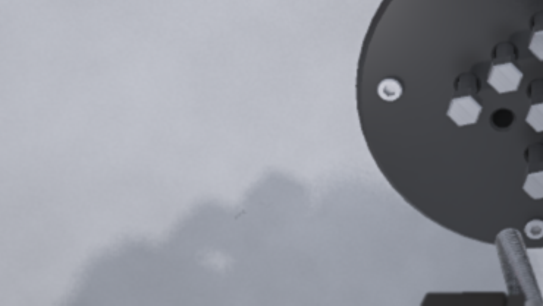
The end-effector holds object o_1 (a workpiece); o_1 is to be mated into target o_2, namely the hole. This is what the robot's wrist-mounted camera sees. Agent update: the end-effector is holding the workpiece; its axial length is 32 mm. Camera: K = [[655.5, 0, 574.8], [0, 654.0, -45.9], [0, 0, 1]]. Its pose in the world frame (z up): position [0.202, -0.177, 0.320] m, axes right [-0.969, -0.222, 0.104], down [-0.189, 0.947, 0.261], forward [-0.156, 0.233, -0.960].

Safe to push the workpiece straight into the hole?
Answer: No. Swing the workpiece's back end 9° left and 8° away from the camera, pivoting on its leading end. Move the workpiece 0.9 mm left and 10.6 mm away from the camera. Then guide it straight in.
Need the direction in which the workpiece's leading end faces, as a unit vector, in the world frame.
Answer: [0.12, 0.17, -0.98]
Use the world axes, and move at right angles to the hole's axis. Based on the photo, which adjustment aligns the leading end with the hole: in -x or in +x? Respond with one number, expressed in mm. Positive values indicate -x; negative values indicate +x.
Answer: 1.2
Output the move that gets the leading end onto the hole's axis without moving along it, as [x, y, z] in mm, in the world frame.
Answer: [-1.2, 10.6, 0.0]
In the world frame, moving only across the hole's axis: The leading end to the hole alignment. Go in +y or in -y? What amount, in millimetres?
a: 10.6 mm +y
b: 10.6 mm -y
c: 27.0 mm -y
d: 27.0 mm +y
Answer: a
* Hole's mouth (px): x=502, y=120
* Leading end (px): x=508, y=240
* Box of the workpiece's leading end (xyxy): [494, 227, 522, 253]
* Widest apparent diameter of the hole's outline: 21 px
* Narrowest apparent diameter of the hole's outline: 19 px
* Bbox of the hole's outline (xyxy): [492, 110, 513, 129]
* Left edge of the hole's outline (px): x=492, y=120
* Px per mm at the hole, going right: 4.5
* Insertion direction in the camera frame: [-0.10, -0.26, 0.96]
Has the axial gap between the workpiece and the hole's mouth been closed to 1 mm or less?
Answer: No
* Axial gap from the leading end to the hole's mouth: 53.4 mm
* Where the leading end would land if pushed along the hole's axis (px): x=507, y=76
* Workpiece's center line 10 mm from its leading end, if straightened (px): x=509, y=293
